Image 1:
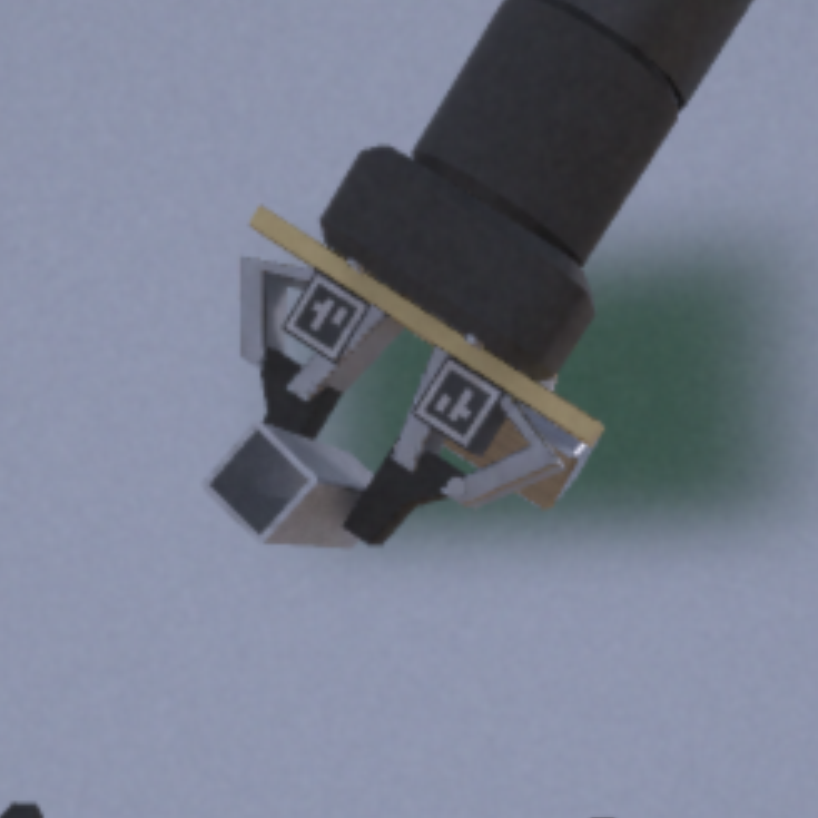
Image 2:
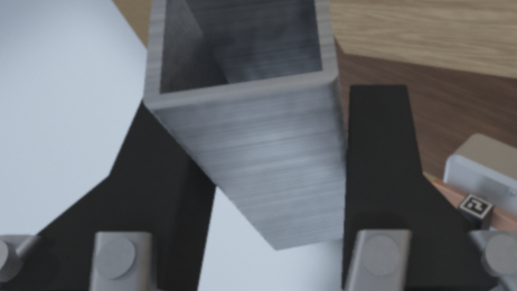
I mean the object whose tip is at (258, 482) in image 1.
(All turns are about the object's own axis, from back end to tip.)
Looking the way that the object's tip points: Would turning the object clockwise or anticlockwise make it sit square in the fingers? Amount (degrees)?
10 degrees clockwise
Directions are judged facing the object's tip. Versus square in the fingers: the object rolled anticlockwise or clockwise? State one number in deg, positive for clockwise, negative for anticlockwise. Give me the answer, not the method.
10
